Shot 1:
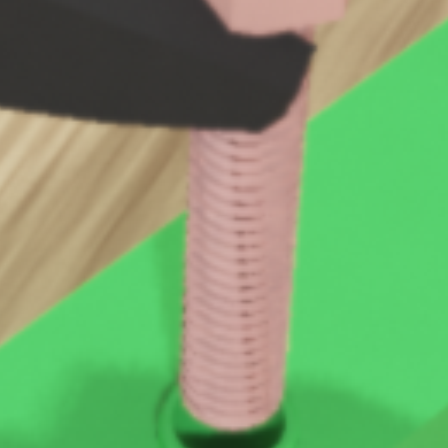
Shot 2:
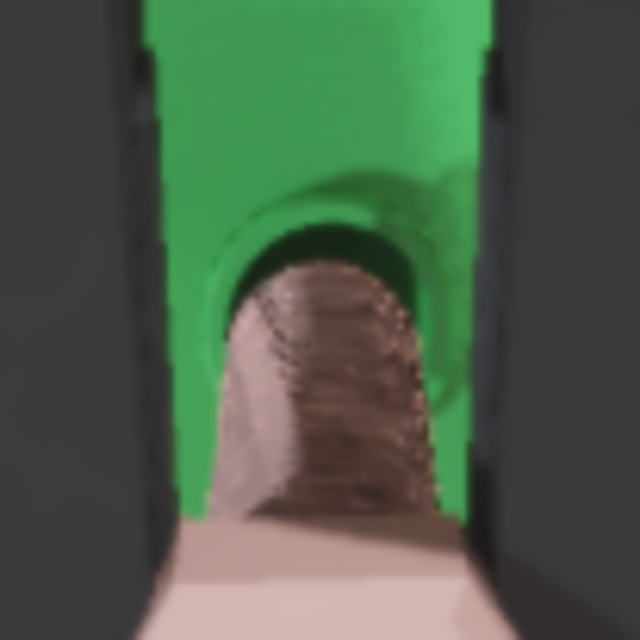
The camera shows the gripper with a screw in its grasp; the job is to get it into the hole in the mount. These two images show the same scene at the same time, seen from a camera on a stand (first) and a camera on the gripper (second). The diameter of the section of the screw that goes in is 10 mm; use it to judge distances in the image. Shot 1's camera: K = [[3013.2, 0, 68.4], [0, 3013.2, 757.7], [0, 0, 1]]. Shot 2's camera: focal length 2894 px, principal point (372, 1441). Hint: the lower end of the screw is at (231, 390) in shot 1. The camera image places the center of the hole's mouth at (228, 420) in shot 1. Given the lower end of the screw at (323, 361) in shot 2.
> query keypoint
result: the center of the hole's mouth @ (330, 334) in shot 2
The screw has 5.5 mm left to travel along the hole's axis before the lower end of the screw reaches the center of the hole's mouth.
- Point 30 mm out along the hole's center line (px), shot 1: (246, 204)
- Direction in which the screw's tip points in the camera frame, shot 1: [0.01, 0.48, 0.88]
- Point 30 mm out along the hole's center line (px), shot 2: (380, 482)
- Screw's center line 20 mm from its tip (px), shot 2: (324, 463)
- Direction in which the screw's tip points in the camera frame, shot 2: [-0.02, -0.54, 0.84]
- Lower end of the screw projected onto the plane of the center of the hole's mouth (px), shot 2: (316, 337)
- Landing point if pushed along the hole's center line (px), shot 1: (228, 426)
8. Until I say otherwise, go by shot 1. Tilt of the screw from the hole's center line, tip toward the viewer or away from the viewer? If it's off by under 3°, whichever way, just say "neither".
Away
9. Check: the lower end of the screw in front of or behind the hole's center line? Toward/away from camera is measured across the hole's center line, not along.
In front
